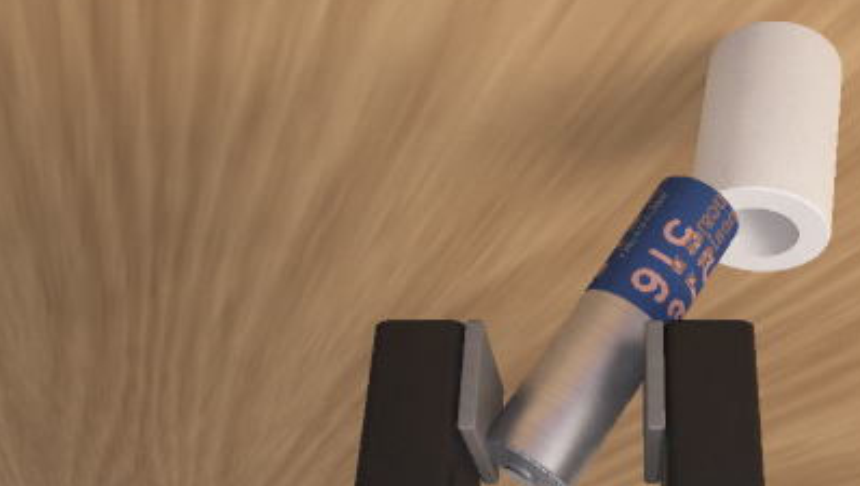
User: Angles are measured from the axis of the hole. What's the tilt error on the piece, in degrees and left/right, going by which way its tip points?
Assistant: 22° right
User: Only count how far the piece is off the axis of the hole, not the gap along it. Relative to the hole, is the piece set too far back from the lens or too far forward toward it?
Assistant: Too far forward toward the lens, 17.9 mm.
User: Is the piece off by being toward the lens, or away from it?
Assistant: Toward the lens, 17.9 mm.
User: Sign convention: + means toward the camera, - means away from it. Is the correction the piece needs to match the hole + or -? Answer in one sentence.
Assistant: The correction is -.
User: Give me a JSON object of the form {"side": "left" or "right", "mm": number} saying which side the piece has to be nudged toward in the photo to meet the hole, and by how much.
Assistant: {"side": "right", "mm": 10.0}
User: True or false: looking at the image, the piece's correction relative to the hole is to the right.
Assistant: True
